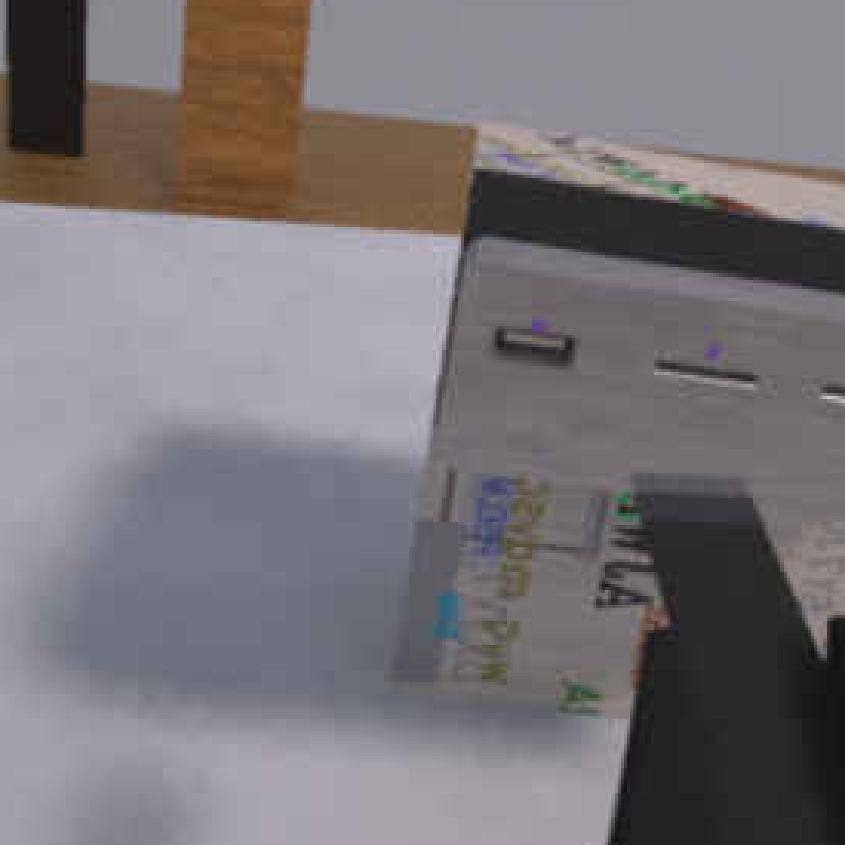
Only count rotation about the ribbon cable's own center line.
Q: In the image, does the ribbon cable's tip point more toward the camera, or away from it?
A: away

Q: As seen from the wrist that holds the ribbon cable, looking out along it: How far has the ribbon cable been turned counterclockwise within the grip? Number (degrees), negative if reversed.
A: -10

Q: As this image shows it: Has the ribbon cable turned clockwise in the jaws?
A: yes
